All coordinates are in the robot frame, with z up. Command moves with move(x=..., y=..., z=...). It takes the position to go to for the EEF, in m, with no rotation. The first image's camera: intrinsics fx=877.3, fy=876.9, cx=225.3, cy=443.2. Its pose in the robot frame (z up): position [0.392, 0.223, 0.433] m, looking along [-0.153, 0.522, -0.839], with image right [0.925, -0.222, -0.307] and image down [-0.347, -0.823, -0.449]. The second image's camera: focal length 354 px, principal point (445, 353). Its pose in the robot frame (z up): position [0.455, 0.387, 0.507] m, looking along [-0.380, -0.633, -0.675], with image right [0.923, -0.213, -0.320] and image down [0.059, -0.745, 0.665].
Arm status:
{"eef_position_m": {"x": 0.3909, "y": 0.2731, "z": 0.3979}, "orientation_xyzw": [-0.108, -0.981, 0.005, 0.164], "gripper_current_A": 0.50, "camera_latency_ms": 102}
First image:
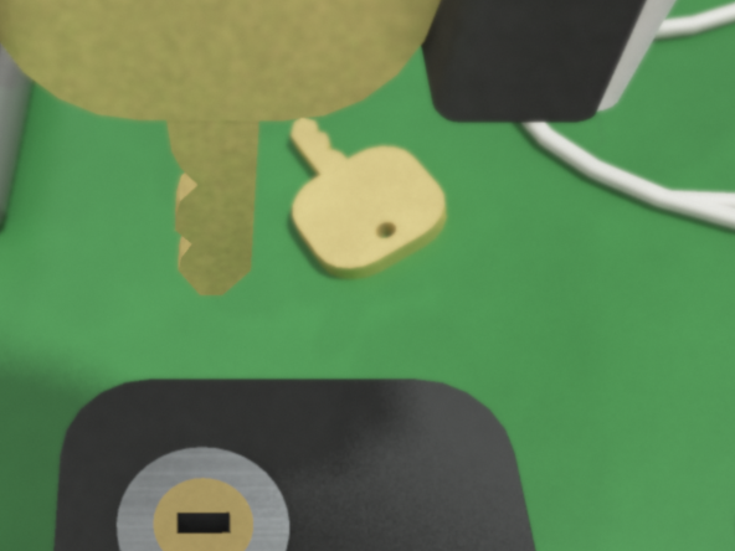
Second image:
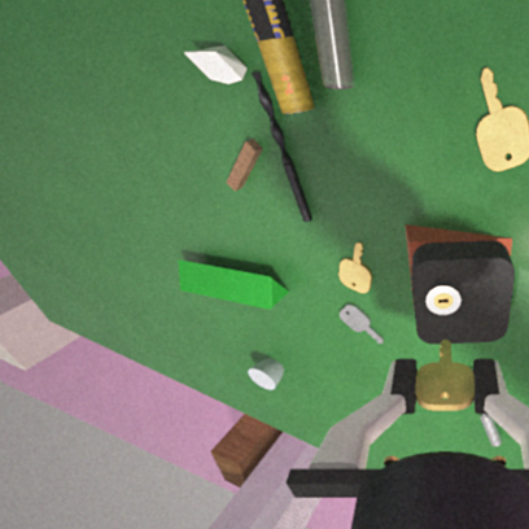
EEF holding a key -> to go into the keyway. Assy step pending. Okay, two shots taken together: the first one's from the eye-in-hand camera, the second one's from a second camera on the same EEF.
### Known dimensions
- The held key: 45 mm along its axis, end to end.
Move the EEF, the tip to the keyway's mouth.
move(x=0.3761, y=0.2721, z=0.3590)
